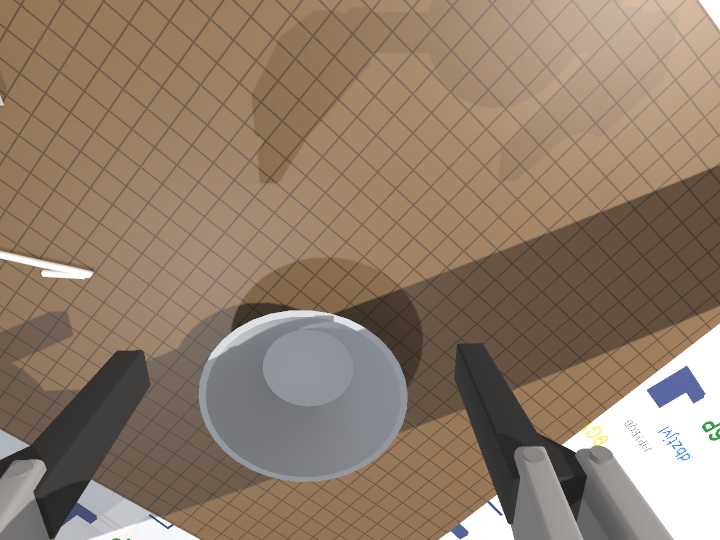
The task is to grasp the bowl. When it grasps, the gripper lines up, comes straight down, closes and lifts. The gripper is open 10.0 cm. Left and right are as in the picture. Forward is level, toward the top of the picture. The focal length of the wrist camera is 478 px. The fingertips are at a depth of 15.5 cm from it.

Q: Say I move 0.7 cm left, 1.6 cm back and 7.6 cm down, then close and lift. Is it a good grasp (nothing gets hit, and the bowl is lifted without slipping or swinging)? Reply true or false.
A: false

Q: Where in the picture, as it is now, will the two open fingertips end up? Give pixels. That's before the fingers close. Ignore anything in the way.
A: (198, 306) and (405, 303)
